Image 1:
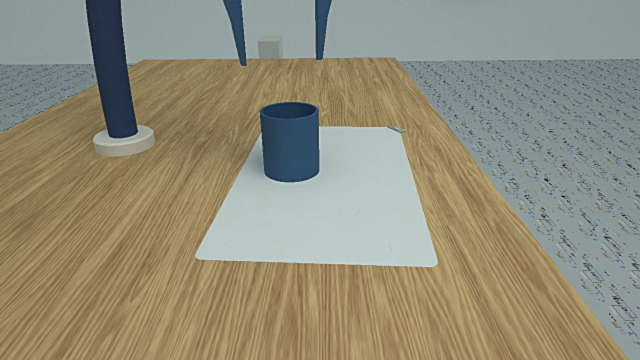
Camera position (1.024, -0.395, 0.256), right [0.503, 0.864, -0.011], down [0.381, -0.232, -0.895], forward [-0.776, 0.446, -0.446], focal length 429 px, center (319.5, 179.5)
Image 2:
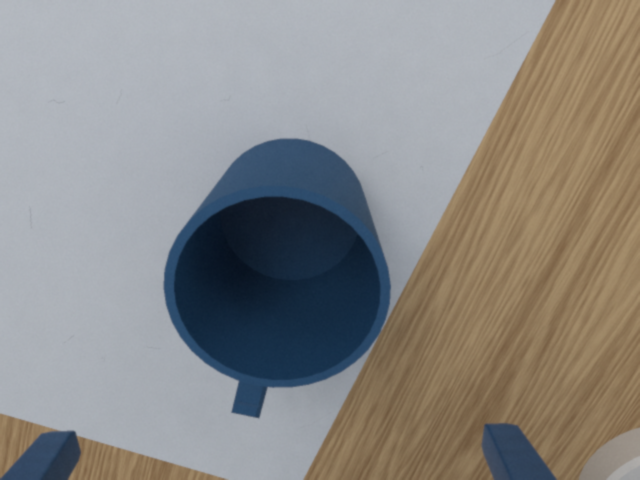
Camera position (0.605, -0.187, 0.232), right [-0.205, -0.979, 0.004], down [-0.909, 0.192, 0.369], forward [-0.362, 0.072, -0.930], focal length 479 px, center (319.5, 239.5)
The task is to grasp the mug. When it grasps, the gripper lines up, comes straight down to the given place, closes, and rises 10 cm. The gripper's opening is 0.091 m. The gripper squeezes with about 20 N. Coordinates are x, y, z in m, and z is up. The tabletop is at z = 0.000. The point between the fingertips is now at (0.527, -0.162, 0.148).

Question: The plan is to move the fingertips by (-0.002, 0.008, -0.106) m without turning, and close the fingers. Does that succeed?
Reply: Yes.

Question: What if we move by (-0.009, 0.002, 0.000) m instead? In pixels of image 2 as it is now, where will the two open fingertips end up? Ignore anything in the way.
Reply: (87, 474) and (478, 467)

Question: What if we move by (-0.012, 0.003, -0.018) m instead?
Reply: (116, 428) and (453, 422)
